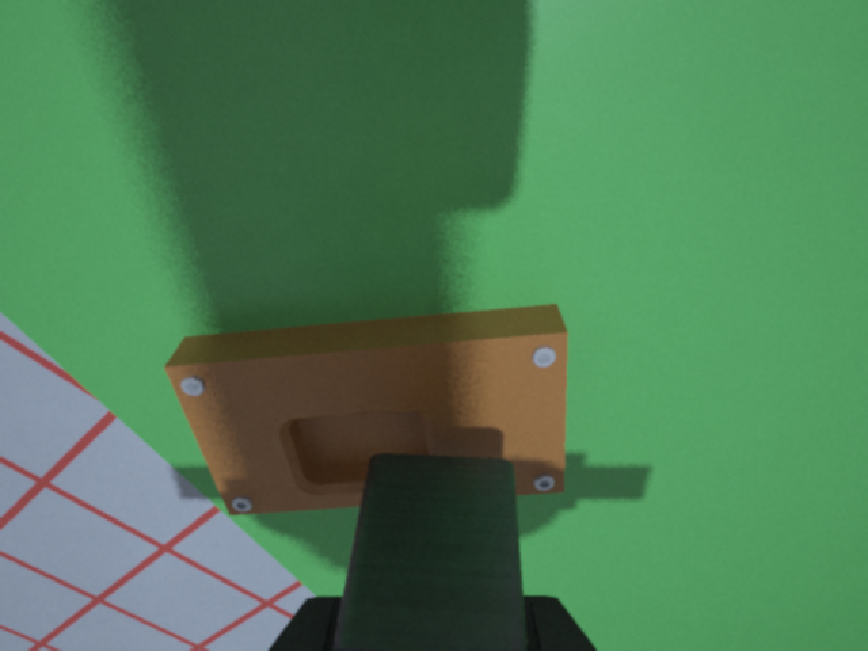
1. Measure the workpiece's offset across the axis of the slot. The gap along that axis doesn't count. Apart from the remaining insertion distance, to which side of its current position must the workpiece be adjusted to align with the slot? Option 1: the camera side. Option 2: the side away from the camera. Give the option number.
2
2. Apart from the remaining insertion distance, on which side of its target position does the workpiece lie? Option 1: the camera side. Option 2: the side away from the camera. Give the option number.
1
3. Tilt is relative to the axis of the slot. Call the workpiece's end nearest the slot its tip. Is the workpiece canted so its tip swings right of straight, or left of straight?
Right
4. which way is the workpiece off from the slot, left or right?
right
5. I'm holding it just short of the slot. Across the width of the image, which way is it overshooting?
To the right.
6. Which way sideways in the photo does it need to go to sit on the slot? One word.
left
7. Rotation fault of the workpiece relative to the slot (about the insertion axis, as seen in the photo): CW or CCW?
CW
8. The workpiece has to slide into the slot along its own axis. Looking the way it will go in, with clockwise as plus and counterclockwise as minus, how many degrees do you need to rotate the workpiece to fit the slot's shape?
-6°
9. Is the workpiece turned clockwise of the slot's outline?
Yes.
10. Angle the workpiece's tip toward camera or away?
away
